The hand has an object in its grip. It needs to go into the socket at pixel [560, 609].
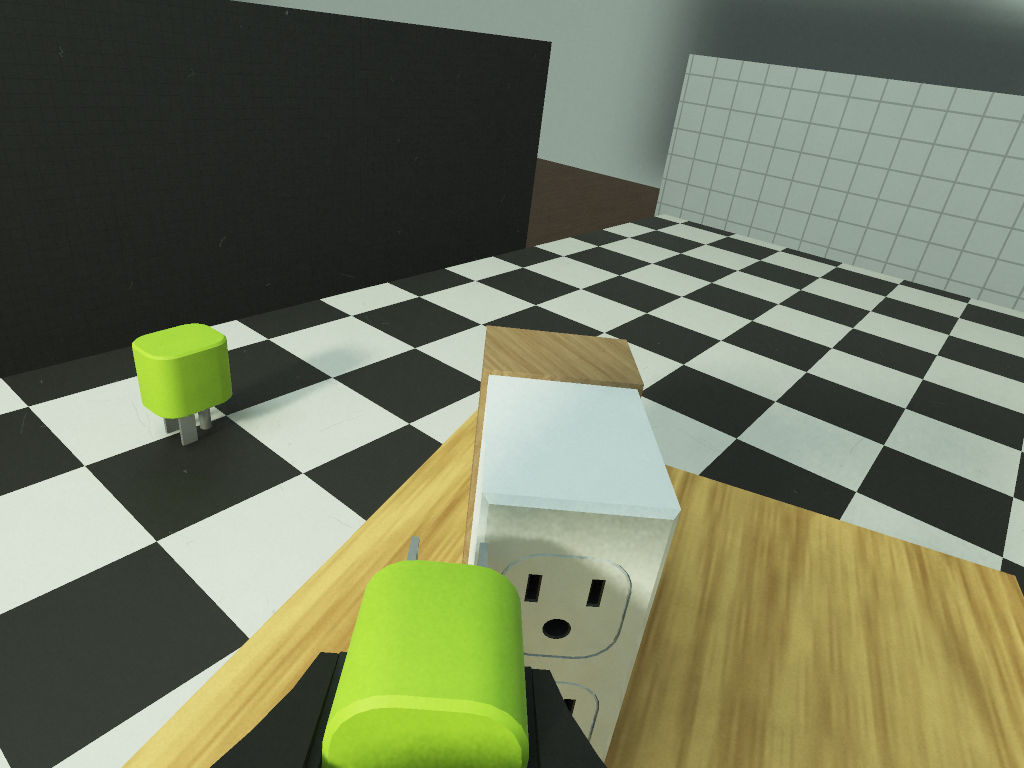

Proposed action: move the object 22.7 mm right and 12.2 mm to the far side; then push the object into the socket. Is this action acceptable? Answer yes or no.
No. Tilt the object's tail end 7° to the far side, pivoting on its tip. Then make that move, and guide it straight in.
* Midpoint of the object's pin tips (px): (446, 574)
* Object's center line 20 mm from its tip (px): (437, 653)
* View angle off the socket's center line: 48°
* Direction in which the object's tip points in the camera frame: [-0.03, -0.36, 0.93]
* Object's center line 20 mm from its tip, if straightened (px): (435, 664)
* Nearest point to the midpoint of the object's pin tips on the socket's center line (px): (561, 620)
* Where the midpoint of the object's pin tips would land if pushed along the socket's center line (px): (447, 564)
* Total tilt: 7°
